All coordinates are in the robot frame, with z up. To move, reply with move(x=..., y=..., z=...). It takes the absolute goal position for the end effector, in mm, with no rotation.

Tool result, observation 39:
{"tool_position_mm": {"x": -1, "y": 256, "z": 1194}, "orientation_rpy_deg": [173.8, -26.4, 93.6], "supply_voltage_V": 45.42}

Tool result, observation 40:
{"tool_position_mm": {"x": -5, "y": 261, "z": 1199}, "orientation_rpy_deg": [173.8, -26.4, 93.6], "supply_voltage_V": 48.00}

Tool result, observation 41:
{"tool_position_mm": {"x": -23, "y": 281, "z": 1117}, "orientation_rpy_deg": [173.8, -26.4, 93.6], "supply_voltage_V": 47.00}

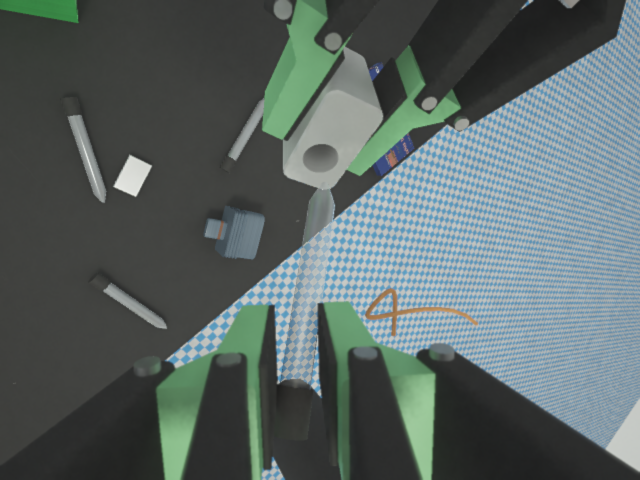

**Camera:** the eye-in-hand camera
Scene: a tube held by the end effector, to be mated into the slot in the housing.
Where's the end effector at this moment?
{"x": -23, "y": 281, "z": 1117}

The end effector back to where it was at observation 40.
move(x=-5, y=261, z=1199)

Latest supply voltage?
47.00 V

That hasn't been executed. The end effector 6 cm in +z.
move(x=-23, y=281, z=1177)
